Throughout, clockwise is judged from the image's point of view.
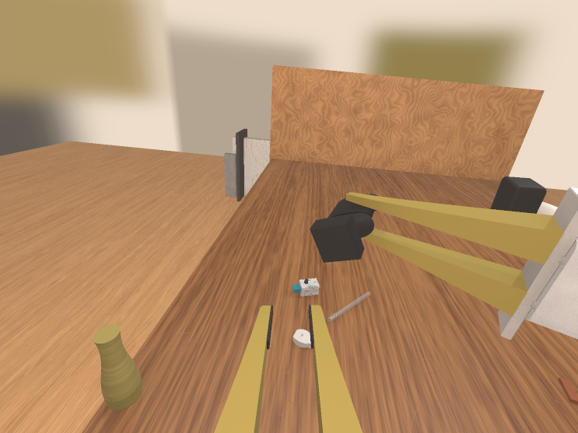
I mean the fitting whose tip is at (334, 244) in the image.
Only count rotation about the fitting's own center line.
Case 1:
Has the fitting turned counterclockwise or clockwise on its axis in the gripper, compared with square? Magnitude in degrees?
Counterclockwise, 27°
